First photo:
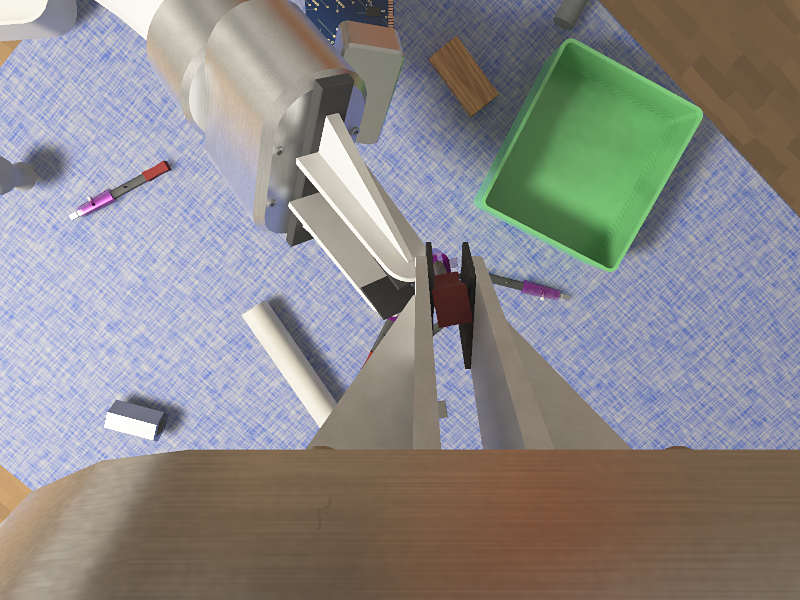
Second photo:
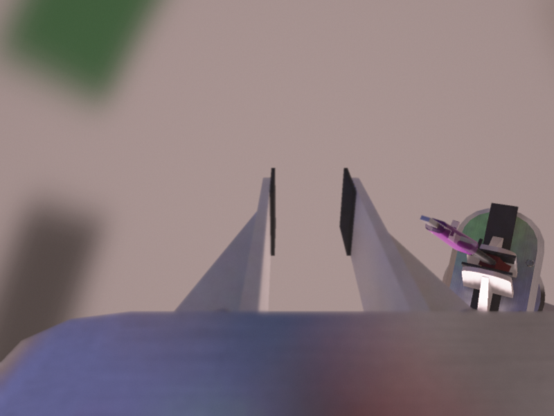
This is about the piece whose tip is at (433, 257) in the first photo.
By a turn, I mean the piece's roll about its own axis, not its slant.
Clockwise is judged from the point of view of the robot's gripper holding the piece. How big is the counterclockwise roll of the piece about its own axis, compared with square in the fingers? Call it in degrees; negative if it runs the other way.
11
